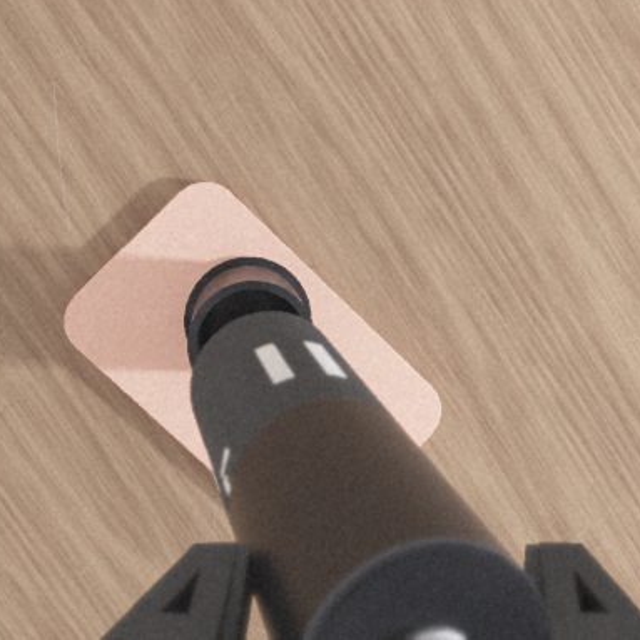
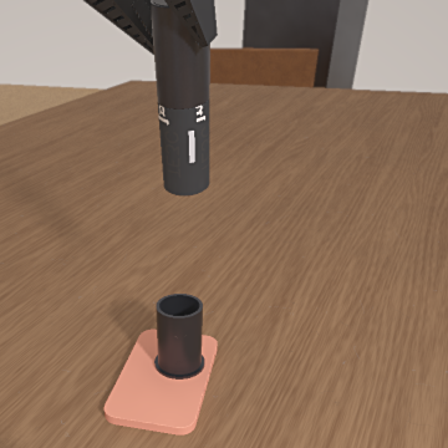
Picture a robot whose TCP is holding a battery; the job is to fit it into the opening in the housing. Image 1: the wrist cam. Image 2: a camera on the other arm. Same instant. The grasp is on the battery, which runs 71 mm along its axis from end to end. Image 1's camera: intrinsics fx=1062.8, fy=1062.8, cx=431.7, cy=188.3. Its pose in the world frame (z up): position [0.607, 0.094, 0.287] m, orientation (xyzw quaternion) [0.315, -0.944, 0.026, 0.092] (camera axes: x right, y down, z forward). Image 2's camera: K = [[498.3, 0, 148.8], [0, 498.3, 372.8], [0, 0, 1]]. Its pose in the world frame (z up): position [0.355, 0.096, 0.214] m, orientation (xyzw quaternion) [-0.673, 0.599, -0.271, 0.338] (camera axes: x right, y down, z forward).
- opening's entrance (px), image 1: (252, 344)
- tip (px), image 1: (266, 384)
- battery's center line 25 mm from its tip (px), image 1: (304, 451)
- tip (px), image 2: (186, 184)
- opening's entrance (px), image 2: (179, 305)
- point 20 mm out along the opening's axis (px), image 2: (179, 271)
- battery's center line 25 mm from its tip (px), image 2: (184, 128)
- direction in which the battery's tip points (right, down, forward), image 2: [0.09, 0.65, 0.76]
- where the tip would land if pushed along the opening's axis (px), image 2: (186, 303)
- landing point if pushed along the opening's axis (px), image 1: (254, 323)

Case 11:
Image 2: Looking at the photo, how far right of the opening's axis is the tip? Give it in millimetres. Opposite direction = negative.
+3.5

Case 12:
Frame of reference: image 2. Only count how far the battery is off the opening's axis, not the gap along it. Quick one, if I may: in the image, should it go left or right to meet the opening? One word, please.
left

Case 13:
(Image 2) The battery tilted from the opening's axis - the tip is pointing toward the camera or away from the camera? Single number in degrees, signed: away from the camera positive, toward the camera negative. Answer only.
+11

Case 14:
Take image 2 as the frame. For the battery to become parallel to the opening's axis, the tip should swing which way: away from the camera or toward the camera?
toward

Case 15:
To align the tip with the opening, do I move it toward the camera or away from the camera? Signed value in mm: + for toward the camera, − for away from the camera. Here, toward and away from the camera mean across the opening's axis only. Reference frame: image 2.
+1.9

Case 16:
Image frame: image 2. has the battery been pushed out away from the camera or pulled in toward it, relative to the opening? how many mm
pushed out away from the camera, 1.9 mm

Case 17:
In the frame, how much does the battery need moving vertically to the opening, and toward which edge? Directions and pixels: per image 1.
4.0 mm, toward the bottom edge

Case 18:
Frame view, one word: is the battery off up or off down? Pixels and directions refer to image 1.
up
